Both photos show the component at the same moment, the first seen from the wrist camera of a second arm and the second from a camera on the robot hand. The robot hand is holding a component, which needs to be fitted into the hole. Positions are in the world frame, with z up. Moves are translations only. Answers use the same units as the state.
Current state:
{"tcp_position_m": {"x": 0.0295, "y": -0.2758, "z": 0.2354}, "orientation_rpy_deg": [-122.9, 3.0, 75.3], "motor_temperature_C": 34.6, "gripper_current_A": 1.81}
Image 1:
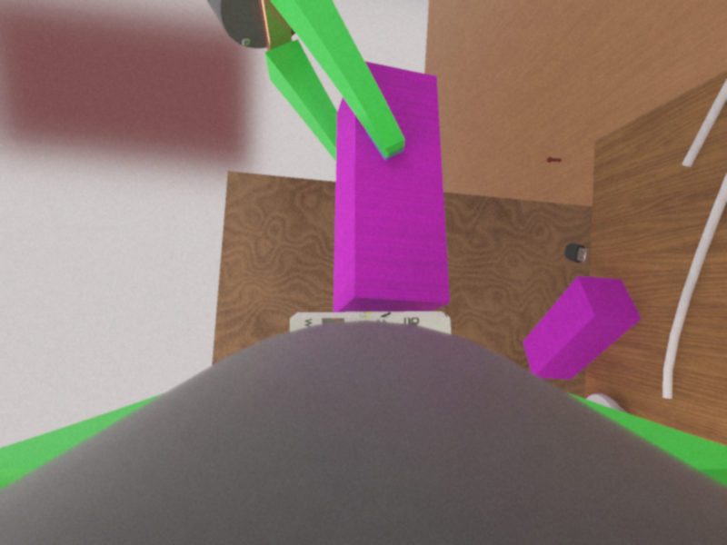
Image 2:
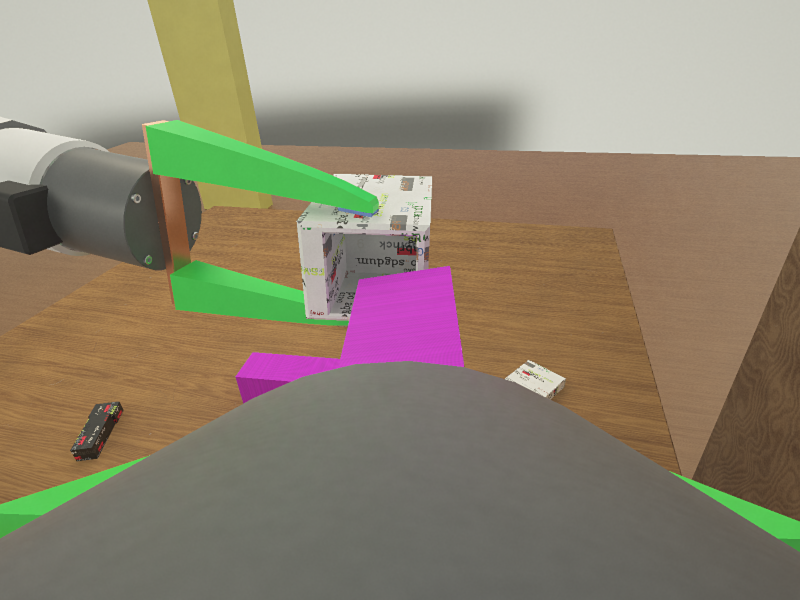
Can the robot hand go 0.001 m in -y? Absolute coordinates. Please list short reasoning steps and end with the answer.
Now at {"x": 0.0295, "y": -0.2758, "z": 0.2354}
Move by {"x": 0.0000, "y": -0.0010, "z": 0.0000}
x: 0.0295 + 0.0000 = 0.0295
y: -0.2758 - 0.0010 = -0.2768
z: 0.2354 + 0.0000 = 0.2354
=> {"x": 0.0295, "y": -0.2768, "z": 0.2354}
